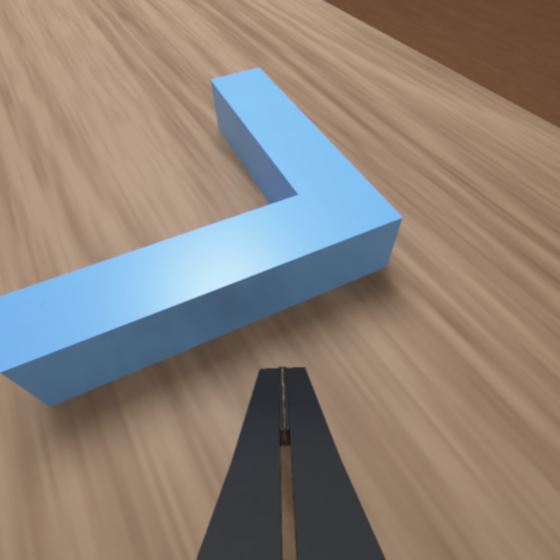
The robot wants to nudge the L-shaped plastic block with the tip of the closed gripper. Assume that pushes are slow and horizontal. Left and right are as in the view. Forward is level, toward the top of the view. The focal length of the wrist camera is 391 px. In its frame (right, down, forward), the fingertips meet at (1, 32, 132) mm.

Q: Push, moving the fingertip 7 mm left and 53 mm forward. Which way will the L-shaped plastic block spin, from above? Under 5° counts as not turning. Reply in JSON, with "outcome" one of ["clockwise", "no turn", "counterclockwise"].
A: {"outcome": "no turn"}

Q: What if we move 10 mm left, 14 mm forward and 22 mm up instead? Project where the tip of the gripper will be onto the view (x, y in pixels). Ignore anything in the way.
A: (250, 303)
